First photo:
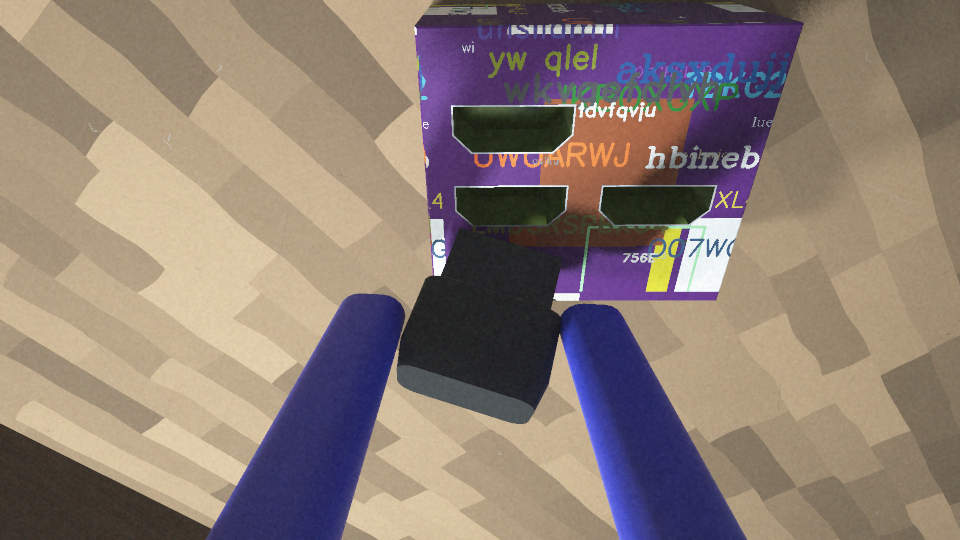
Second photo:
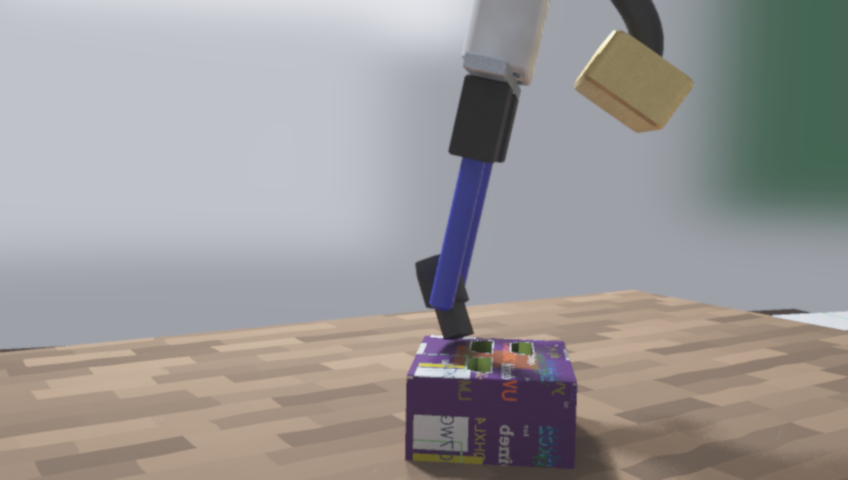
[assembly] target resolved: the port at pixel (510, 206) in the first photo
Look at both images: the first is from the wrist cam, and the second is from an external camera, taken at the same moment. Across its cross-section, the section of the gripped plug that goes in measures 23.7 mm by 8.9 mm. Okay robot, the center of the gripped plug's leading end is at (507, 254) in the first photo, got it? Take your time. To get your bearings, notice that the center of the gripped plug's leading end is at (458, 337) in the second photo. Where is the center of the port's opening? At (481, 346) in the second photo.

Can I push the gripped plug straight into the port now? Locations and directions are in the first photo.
No. Tilt the gripped plug's tail end 17° right and 19° towards the camera, pivoting on its leading end. Roll it 10° counterclockwise, as seen from its tail end. Shift the gripped plug 1 mm right and 10 mm towards the camera. Then push it straight in.
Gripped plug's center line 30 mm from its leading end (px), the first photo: (471, 371)
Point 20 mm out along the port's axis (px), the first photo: (514, 254)
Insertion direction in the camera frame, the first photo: [0.01, -0.56, 0.83]
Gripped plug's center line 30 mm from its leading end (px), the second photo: (438, 271)
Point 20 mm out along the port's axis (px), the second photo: (482, 300)
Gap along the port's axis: 4 mm
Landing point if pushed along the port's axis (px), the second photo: (458, 345)
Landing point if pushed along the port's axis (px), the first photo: (507, 245)

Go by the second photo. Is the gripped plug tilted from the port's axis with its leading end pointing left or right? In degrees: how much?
Right, 19°

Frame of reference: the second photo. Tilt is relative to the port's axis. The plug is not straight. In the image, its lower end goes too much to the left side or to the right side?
right

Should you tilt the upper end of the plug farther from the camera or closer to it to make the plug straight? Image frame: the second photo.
closer
